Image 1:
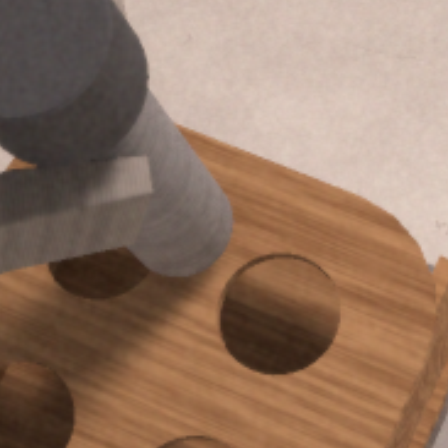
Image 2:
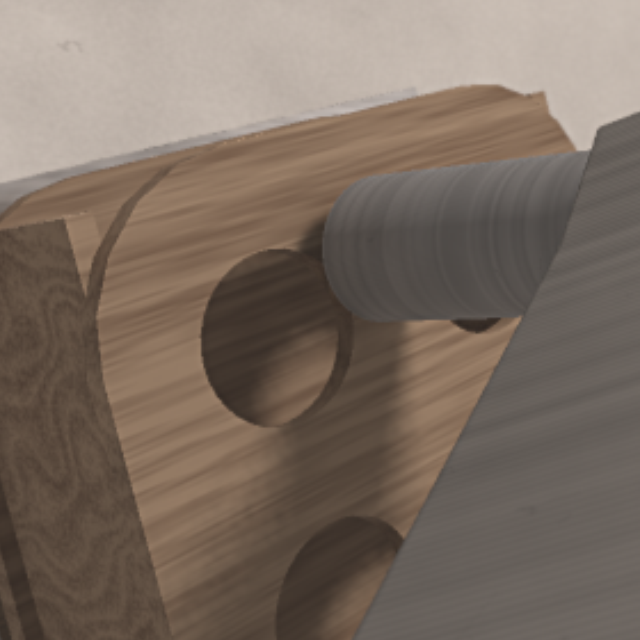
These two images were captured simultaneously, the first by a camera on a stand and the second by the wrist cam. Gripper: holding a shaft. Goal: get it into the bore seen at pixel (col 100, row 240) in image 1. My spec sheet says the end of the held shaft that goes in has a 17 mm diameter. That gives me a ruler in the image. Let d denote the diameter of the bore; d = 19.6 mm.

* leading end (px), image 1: x=179, y=224
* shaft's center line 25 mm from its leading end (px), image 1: x=144, y=181
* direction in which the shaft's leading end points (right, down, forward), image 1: [0.18, 0.26, 0.95]
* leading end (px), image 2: x=382, y=247
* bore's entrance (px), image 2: x=281, y=337
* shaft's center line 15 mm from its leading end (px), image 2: x=476, y=240
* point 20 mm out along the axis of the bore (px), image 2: x=403, y=326
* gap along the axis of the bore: 4.9 mm
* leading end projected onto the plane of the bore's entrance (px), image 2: x=354, y=251
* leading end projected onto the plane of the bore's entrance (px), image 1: x=186, y=233
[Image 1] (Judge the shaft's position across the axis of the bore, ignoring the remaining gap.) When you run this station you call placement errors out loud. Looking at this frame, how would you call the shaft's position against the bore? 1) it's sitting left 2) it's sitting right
2
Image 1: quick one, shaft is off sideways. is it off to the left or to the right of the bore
to the right
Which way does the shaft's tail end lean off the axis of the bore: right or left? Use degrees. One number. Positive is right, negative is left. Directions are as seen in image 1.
0
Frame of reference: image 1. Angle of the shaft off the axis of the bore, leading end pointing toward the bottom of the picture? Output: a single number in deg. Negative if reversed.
-3
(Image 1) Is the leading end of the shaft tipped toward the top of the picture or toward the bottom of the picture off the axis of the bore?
up
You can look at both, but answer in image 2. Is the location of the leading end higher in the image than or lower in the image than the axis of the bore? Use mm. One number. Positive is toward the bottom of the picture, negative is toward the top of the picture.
-8.7
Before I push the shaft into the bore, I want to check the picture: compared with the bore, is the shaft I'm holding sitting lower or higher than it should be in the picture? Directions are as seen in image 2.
higher
